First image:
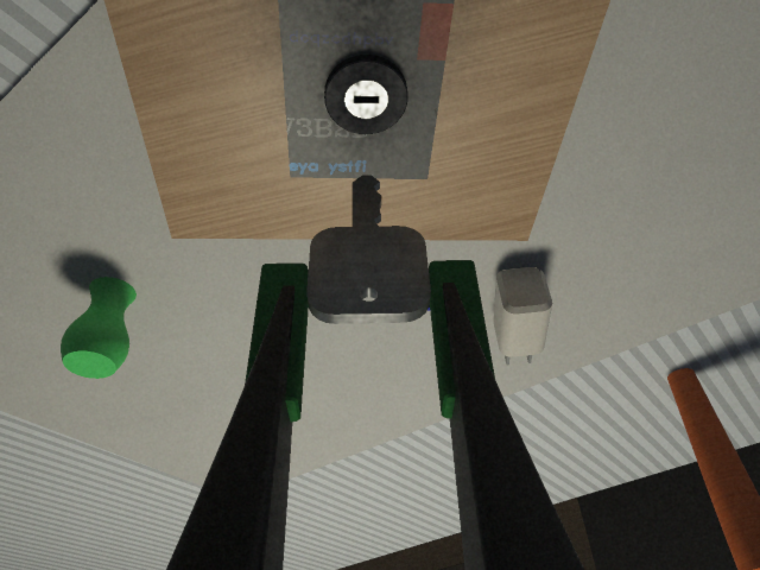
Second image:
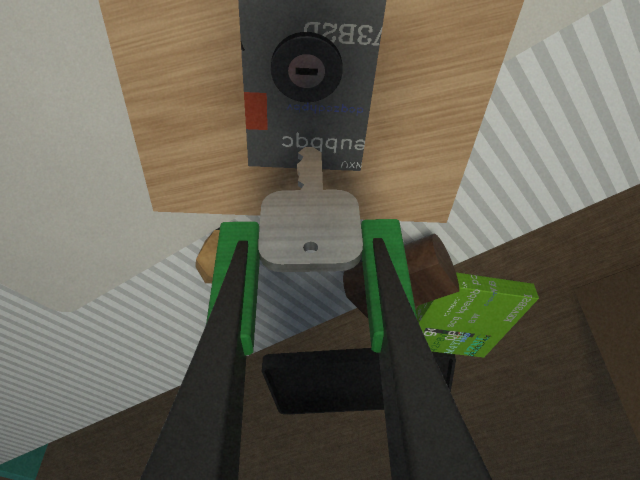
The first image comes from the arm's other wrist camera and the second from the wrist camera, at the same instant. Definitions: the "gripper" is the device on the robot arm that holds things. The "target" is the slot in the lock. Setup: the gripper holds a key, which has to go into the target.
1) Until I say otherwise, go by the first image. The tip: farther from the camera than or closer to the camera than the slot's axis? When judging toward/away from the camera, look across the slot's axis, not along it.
Closer
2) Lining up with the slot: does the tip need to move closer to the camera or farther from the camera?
Farther
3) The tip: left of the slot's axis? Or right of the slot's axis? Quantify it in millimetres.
1 mm left
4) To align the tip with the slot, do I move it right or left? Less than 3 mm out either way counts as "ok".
ok
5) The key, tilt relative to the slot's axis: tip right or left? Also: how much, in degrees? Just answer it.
1° right
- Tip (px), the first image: (366, 178)
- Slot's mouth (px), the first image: (366, 99)
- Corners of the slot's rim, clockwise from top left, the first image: (353, 95), (379, 96), (379, 104), (353, 103)
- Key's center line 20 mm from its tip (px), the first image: (367, 228)
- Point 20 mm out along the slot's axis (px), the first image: (368, 136)
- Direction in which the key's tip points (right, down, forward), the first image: [-0.03, -0.75, 0.66]
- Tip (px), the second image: (308, 149)
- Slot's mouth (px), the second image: (306, 71)
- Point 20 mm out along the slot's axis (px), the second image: (305, 100)
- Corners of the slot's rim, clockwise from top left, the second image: (295, 67), (317, 68), (317, 75), (295, 74)
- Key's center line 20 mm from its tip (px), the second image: (309, 191)
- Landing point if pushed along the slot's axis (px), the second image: (310, 78)
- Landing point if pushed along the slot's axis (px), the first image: (362, 91)
